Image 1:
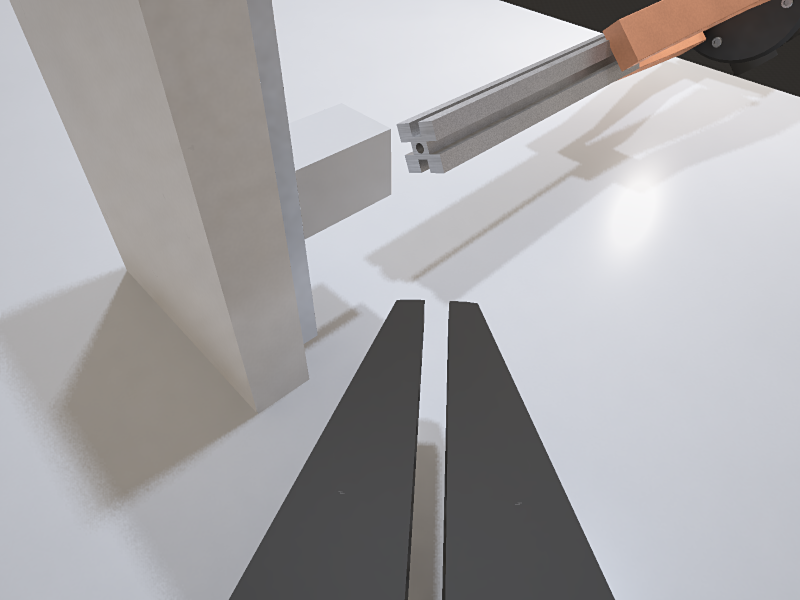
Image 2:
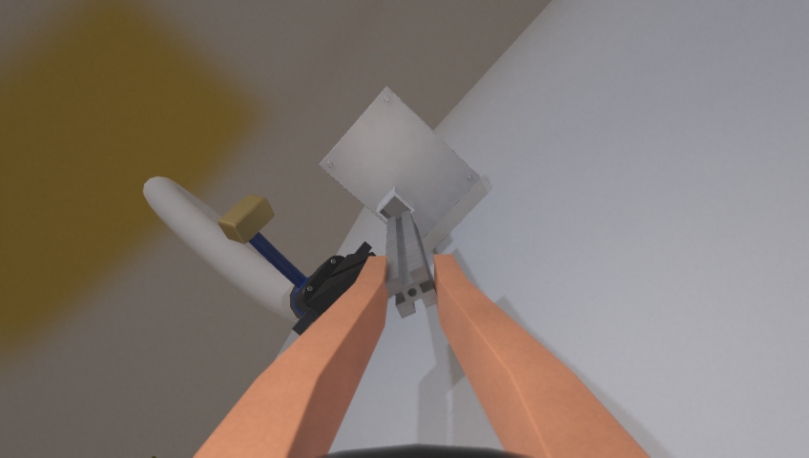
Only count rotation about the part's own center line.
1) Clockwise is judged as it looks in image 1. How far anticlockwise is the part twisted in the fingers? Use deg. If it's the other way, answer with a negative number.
-23
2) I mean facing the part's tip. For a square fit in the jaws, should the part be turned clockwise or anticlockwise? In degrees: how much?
Anticlockwise, 23 deg
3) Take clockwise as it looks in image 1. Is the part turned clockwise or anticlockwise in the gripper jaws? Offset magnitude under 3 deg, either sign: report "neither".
Clockwise
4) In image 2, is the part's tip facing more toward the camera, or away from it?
Away
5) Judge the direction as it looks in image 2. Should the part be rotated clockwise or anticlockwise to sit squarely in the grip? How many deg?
Clockwise, 23 deg
